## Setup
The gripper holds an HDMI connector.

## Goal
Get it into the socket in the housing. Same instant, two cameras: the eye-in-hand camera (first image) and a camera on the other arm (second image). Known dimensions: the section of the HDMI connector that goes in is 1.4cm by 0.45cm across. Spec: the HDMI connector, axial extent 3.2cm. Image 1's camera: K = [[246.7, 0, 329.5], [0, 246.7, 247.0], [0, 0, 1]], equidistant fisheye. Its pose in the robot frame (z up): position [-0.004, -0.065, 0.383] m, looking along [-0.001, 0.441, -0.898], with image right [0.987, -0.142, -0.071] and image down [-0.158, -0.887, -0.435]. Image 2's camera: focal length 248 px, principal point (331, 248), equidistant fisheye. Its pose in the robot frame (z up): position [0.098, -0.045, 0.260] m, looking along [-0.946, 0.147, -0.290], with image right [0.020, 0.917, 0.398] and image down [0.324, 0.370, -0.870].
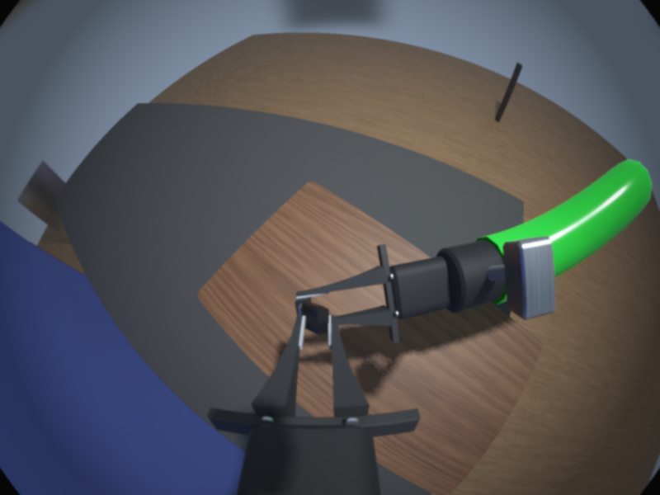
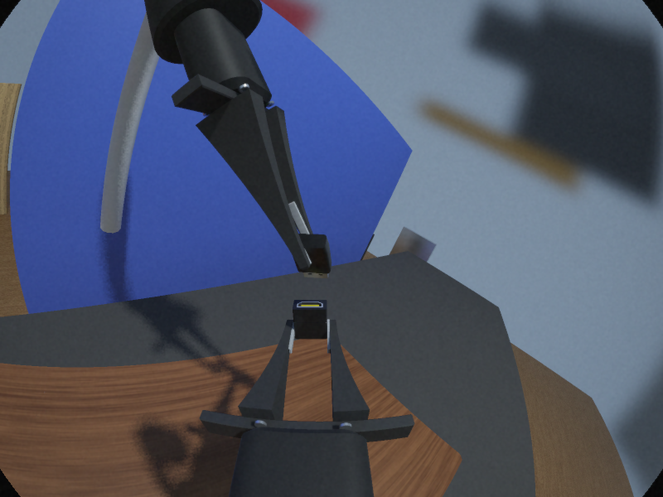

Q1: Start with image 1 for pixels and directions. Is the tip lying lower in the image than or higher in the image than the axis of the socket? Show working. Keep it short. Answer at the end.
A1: Tip at (301, 312), socket at (303, 313)
Gap along the axis ≈ 21.5 mm
Pushed straight in, it lands at (304, 307)
Its miss has a component of 5.9 px toward the top of the picture
Scale that way ≈ 1.15 px/mm
Offset = 5.9 / 1.15 = 5.1 mm
=> higher

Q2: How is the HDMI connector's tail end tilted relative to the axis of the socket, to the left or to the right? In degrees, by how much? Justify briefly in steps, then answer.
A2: Tip at (301, 312)
30 mm back along its center line: (322, 321)
If it were straight, that would be at (295, 322)
The difference has a component of 26.3 px to the right
At about 1.55 px/mm, that's 26.3 / 1.55 = 17.0 mm
Its tail end leans asin(17.0 / 30) = 35° that way, so its tip points to the left
=> 35° right
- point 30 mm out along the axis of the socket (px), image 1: (298, 321)
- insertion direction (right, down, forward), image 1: [0.01, 0.05, 1.00]
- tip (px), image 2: (316, 274)
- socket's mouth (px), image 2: (309, 304)
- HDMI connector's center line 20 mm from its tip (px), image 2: (311, 254)
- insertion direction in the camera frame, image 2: [0.00, 0.95, 0.32]
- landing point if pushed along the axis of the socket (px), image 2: (317, 305)

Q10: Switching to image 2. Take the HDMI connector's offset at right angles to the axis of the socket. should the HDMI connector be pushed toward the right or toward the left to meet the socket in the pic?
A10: toward the left

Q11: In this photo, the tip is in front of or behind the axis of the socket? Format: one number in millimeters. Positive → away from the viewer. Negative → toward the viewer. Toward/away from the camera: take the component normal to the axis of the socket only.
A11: -1.9
